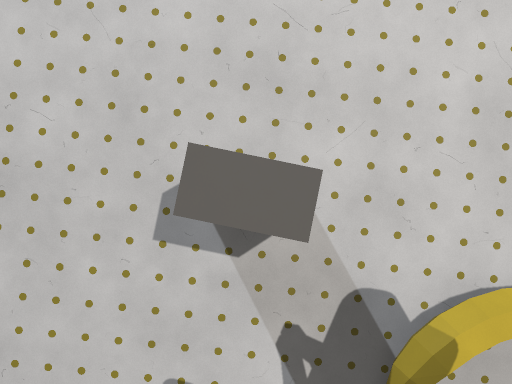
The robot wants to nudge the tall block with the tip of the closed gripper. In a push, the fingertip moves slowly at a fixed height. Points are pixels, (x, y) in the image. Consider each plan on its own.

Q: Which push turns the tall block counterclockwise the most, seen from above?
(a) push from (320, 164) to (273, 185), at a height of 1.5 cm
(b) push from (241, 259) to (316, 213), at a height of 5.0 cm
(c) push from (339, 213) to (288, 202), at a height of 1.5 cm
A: (b)
